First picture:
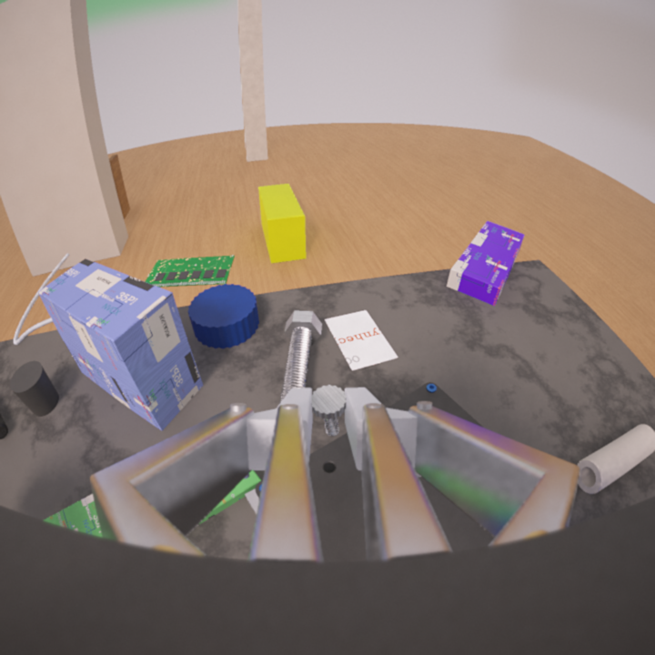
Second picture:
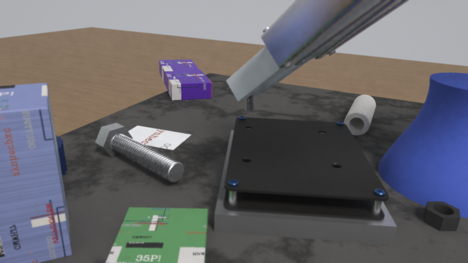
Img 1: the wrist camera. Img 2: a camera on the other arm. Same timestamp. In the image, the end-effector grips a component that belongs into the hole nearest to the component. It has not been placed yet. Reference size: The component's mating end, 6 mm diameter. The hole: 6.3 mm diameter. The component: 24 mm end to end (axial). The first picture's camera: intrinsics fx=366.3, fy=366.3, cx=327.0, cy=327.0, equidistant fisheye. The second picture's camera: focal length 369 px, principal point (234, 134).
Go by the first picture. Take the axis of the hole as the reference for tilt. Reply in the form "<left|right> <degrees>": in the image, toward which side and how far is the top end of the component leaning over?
left 5
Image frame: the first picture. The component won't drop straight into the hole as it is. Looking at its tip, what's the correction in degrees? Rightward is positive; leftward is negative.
-5°
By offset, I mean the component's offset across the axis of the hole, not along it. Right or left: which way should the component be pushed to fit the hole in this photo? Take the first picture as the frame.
It should be pushed to the left.
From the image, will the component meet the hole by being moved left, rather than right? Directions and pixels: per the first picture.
Yes
